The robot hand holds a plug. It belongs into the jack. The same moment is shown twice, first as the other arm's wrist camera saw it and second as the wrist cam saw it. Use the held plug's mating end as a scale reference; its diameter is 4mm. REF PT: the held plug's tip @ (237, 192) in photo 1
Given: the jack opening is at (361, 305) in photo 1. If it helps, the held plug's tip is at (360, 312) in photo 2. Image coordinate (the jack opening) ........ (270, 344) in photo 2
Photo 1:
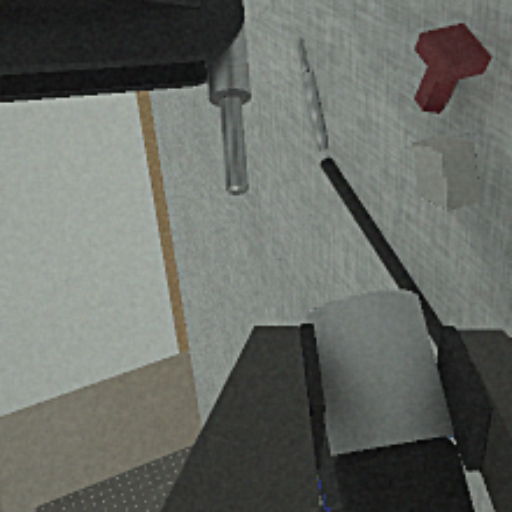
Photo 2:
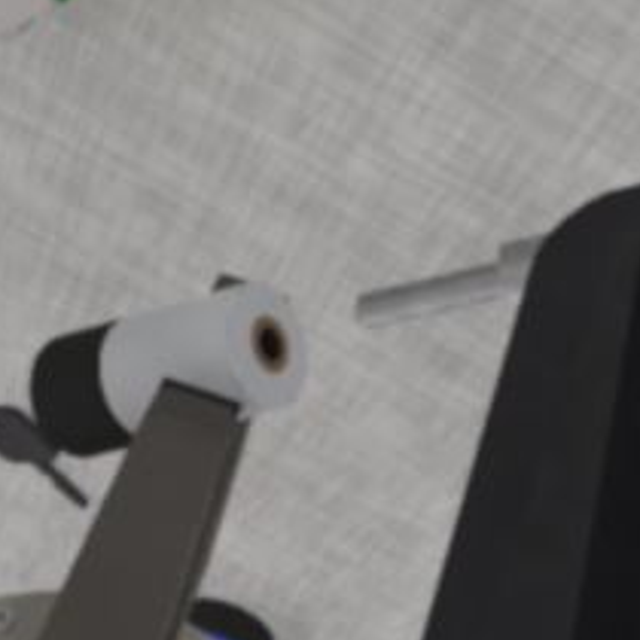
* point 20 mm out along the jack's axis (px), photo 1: (333, 180)
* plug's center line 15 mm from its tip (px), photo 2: (486, 282)
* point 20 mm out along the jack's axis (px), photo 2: (407, 307)
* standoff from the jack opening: 24 mm
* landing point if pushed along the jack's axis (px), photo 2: (182, 360)
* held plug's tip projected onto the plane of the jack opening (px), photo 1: (259, 332)
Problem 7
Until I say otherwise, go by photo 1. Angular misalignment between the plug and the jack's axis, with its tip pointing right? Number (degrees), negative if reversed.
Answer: -4
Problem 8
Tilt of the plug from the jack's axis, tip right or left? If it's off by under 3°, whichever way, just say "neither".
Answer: left
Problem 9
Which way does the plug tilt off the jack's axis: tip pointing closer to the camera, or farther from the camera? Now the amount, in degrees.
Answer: farther, 4°
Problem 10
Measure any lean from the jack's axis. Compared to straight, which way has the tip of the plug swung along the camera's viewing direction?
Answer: Away from the camera
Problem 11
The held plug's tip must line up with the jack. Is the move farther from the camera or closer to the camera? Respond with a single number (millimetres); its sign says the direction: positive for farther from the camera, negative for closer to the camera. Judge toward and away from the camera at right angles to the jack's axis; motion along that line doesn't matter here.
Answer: -7
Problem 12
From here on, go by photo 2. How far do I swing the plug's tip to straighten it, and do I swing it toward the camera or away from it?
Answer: 5°, away from the camera
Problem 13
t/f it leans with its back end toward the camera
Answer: false
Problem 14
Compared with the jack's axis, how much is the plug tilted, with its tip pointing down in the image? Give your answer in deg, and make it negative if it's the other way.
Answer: -2
